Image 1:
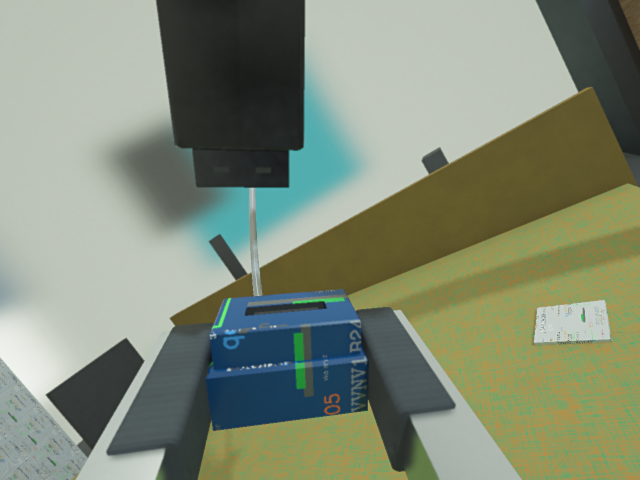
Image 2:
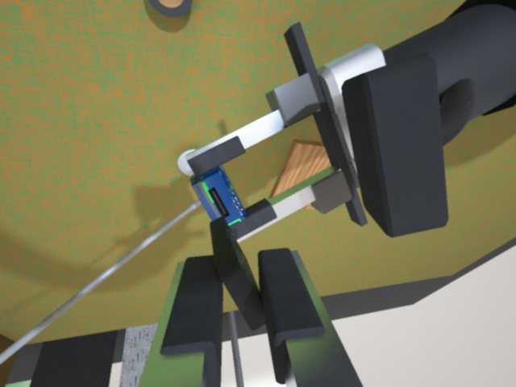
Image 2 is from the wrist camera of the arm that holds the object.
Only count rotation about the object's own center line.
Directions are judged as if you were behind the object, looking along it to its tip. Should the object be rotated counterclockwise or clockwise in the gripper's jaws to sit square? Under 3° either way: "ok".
clockwise

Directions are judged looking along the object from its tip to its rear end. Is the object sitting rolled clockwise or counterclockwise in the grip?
clockwise

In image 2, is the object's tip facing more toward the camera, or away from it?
away

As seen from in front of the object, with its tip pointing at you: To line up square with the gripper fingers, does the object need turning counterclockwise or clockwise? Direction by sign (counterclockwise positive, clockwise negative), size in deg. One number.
22
